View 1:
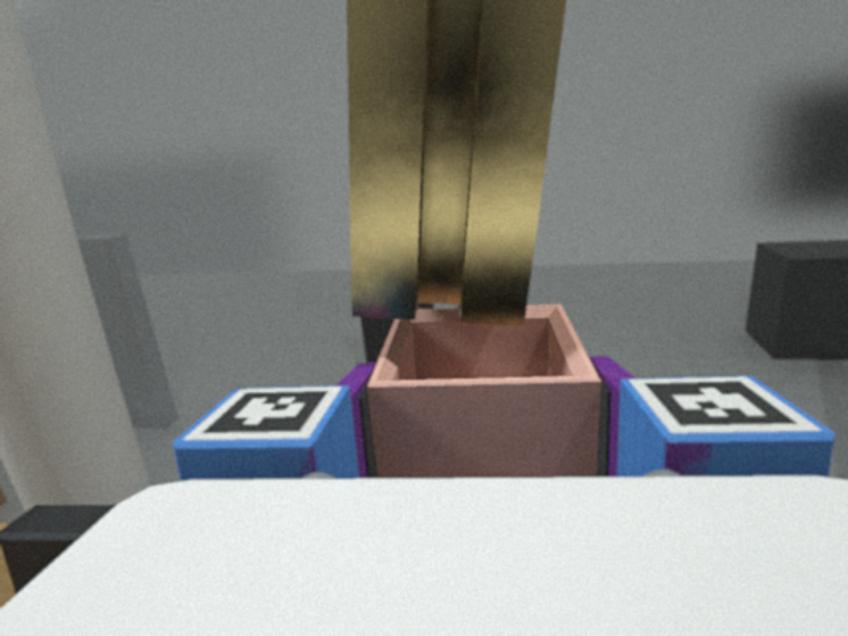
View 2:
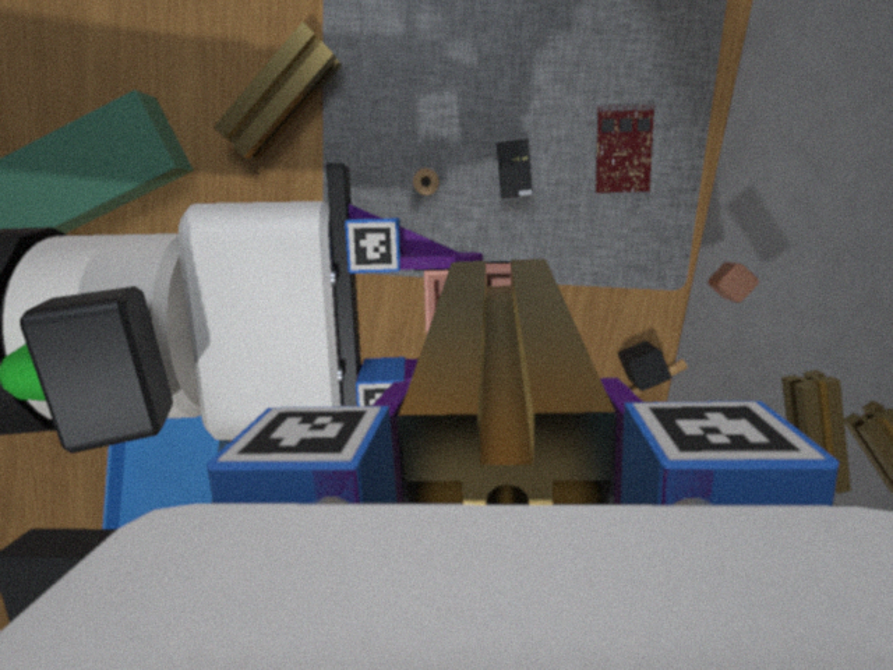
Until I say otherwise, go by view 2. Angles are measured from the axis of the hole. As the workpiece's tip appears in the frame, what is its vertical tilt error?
Tip tilted up
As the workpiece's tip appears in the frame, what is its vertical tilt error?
Tip tilted up
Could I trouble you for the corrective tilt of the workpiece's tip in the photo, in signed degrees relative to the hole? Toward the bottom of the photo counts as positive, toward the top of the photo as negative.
+7°
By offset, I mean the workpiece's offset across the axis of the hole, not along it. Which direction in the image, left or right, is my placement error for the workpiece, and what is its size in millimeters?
Right, 6.6 mm
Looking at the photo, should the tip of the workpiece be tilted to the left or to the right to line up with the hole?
To the left.
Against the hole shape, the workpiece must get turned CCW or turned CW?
CW
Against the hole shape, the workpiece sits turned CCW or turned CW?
CCW
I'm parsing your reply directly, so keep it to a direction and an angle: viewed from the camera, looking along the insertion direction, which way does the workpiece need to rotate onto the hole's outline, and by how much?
clockwise 2°
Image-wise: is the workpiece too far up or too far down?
Too far up
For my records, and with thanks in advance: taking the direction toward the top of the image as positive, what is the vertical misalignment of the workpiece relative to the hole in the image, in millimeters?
+7.7 mm
